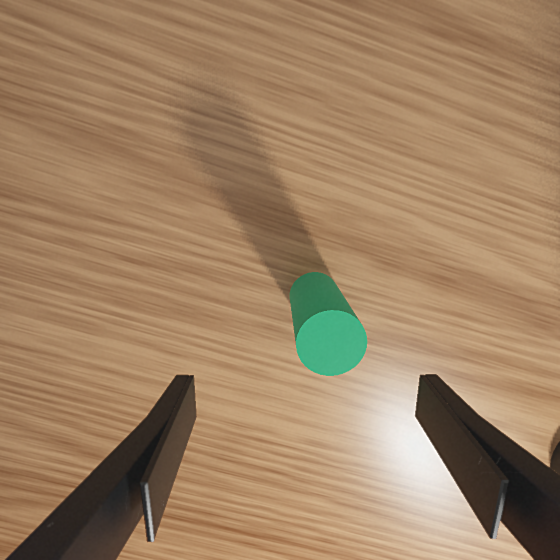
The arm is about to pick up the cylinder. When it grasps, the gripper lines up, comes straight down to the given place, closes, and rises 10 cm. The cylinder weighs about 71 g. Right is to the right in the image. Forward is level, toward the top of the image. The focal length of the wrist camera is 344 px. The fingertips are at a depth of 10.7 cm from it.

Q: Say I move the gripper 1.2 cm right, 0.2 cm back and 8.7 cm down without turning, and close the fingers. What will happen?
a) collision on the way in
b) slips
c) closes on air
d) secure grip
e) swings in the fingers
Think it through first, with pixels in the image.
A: Open fingertips: [252, 307] and [375, 308]
Their height above the table: 5.4 cm
Way in: clear.
The fingers overlap it by 2.5 cm from their tips.
Width at the pads: 3.5 cm
Once gripped, the pads press on it about 15° from head-on.
Weight: about 71 g
Center of mass: [321, 315], 1.1 cm horizontally from the middle of where it's gripped
The pads can hold that.
Answer: d
